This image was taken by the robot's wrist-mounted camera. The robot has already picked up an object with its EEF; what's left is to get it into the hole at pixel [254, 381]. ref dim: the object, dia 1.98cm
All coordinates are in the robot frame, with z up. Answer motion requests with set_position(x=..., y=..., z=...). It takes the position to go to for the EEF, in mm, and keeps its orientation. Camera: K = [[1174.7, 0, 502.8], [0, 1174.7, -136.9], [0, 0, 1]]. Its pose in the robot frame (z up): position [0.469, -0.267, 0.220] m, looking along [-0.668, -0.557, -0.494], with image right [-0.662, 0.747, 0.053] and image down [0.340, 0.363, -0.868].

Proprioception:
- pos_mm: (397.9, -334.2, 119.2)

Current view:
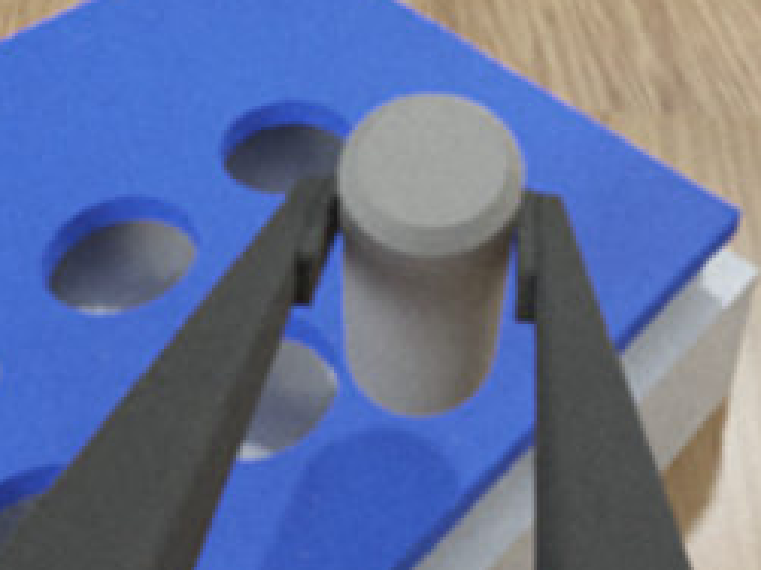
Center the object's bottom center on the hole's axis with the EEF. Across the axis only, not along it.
set_position(x=410.8, y=-353.2, z=119.2)

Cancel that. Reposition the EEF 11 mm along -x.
set_position(x=386.9, y=-334.2, z=119.2)
